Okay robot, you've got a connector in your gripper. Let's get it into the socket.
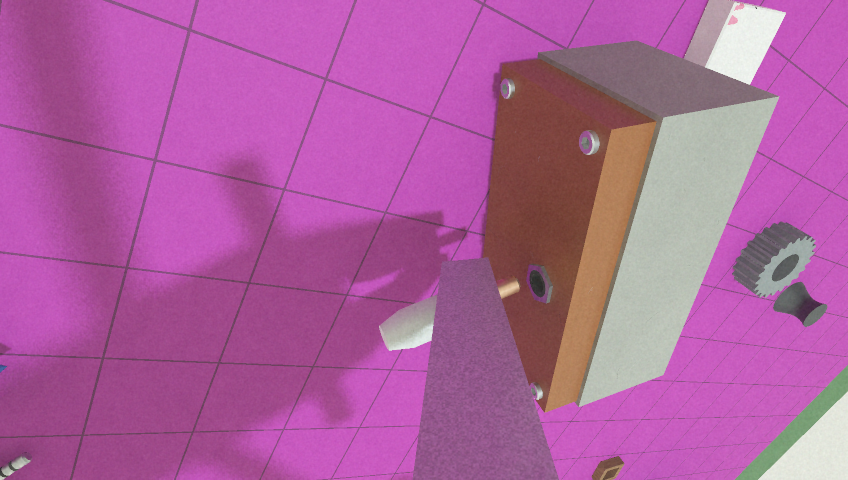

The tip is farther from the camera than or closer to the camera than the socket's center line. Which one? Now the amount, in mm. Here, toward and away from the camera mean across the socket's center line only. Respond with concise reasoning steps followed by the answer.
Tip at [516, 282], socket at [537, 283]
Gap along the axis ≈ 5.7 mm
Pushed straight in, it lands at [532, 278]
Its miss has a component of 2.7 px farther from the camera
Scale that way ≈ 1.6 px/mm
Offset = 2.7 / 1.6 = 1.7 mm
Answer: 1.7 mm farther

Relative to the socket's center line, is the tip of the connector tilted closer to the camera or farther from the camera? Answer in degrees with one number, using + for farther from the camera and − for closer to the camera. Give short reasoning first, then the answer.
If it were straight, the connector would be seen about 63° from end-on
It's seen about 69° from end-on
Its tail end leans 69 - 63 = 6° farther from the camera, so its tip points closer to the camera
Answer: -6

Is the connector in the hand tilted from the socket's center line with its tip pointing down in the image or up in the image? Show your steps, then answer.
Tip at [516, 282]
30 mm back along its center line: [428, 319]
If it were straight, that would be at [426, 307]
The difference has a component of 12.1 px down in the image
At about 3.48 px/mm, that's 12.1 / 3.48 = 3.5 mm
Its tail end leans asin(3.5 / 30) = 7° that way, so its tip points up in the image
Answer: up

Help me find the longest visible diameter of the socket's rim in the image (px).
20

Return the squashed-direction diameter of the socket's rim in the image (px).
10

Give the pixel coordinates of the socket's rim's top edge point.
[534, 274]

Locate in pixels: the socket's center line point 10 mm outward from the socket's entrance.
[508, 291]

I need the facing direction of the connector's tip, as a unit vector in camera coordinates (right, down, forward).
[0.91, -0.34, 0.24]
